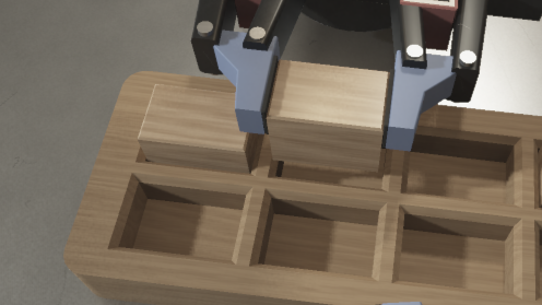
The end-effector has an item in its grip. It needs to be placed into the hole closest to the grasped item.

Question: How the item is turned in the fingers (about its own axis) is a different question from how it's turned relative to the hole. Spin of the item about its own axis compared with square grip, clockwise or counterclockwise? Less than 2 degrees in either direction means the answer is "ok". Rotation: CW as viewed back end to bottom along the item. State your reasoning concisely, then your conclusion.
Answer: Across its bottom, its midline runs from (280, 133) to (379, 144)
Square in the fingers, that would run from (280, 133) to (379, 144)
So it's rolled about 0°
Answer: ok
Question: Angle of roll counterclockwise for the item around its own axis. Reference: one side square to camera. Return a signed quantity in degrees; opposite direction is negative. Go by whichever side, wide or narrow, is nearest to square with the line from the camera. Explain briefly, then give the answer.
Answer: Across its bottom, its midline runs from (280, 133) to (379, 144)
Square to the camera, that would run from (280, 138) to (379, 138)
So it's rolled about 8° clockwise
Answer: -8
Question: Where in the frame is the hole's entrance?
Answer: (333, 149)
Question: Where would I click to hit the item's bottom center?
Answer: (329, 138)
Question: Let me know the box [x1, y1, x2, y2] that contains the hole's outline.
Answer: [274, 115, 389, 185]
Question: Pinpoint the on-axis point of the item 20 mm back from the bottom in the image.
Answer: (329, 96)
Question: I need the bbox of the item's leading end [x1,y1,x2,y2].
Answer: [275, 107, 382, 171]
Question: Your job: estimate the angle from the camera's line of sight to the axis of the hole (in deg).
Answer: 35 degrees
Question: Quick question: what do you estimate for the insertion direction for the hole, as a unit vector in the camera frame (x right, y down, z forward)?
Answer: [-0.04, 0.42, 0.91]
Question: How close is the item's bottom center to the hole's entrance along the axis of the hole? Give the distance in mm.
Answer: 2.9 mm
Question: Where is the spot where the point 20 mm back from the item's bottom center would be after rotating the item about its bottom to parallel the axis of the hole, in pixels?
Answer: (329, 96)
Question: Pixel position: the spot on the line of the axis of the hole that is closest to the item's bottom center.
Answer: (333, 144)
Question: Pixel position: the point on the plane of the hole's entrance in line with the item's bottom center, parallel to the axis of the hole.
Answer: (329, 144)
